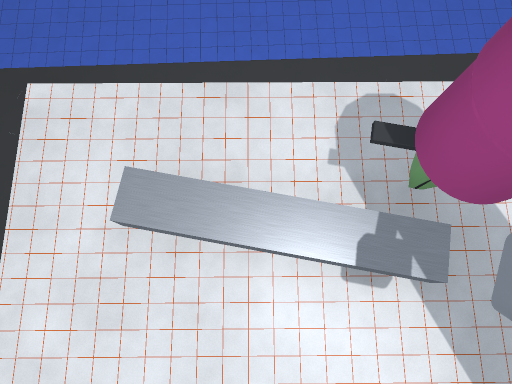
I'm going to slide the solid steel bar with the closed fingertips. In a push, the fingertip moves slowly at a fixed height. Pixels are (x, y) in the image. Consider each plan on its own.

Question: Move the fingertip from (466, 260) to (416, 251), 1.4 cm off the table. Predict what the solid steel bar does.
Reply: It slides along with almost no turn.

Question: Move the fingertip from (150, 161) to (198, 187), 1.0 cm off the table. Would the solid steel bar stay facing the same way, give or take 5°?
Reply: Yes

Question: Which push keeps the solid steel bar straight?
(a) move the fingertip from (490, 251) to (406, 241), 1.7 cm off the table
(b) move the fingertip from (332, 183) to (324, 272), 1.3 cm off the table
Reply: (a)

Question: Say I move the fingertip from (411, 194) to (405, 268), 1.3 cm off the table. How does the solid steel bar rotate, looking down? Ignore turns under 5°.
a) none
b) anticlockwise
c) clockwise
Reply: c

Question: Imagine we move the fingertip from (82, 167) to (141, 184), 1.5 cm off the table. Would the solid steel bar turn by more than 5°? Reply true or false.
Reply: false

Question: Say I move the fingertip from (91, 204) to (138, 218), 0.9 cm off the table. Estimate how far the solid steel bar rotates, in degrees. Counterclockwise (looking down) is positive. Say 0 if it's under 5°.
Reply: 0
